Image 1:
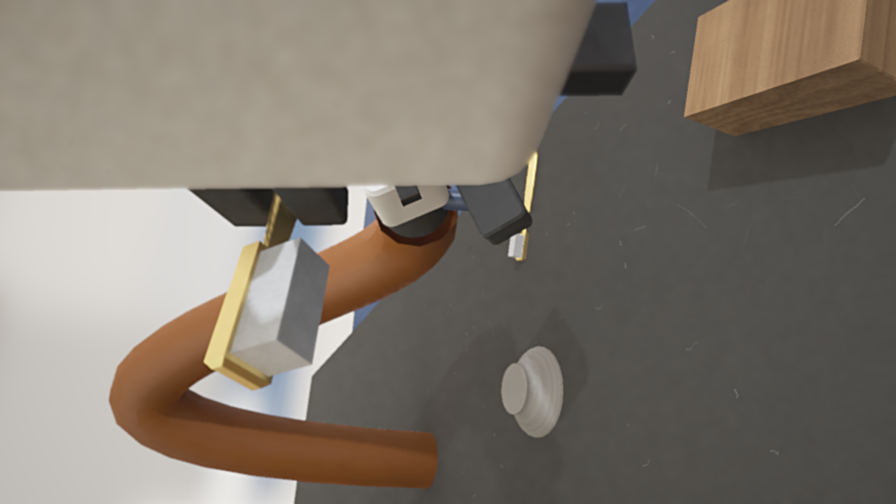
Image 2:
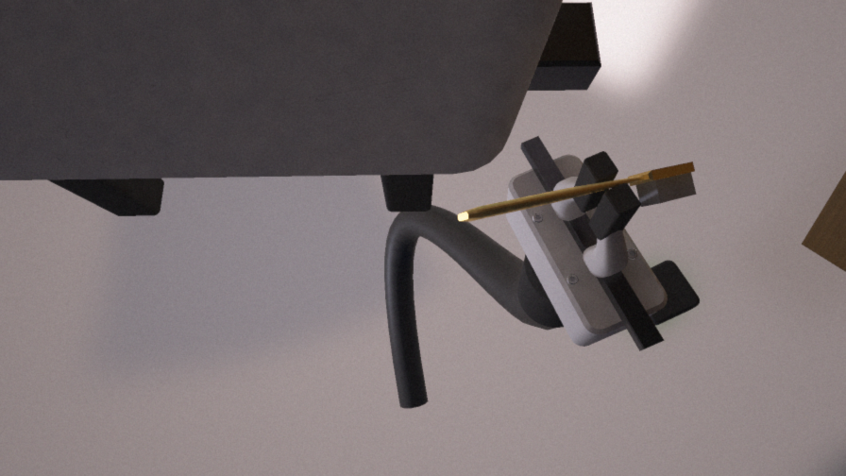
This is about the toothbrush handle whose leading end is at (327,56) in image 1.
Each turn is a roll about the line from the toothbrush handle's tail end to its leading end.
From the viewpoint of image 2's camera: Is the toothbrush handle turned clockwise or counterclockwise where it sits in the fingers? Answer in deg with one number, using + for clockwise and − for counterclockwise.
25

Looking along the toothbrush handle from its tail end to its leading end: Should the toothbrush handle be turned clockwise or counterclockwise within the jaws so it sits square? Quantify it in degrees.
25 degrees clockwise

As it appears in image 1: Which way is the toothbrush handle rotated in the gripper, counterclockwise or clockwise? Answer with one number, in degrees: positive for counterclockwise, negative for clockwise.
25

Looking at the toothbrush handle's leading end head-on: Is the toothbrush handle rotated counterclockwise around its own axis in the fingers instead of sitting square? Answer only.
no
